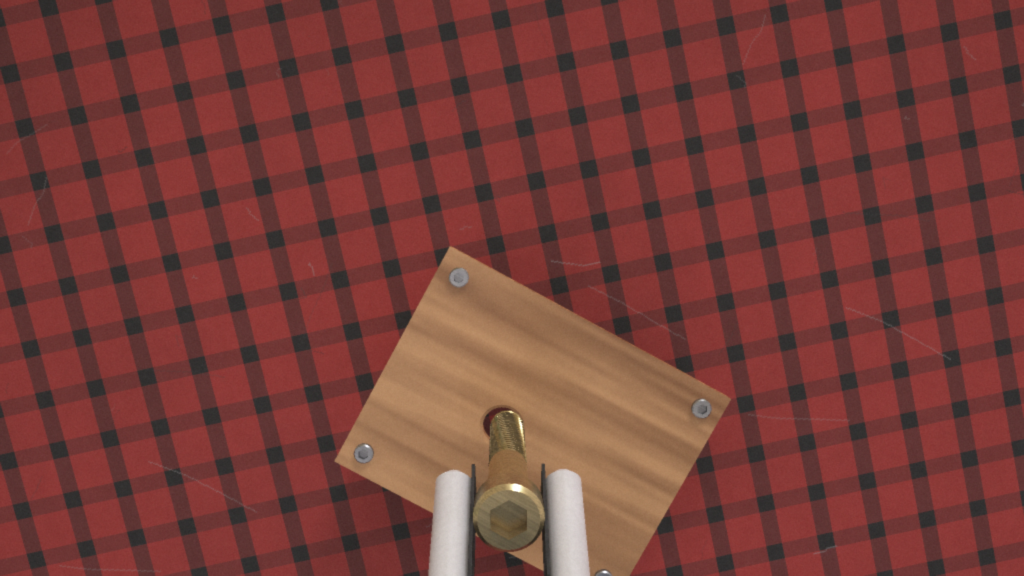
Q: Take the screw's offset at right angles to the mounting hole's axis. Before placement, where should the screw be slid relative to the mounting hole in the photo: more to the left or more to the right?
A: It should be slid more to the left.

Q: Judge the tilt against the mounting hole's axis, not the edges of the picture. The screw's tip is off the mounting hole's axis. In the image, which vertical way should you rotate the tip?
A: Down

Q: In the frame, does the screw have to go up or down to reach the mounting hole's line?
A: It has to go down in the frame.

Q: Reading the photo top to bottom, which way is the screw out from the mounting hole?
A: Toward the top
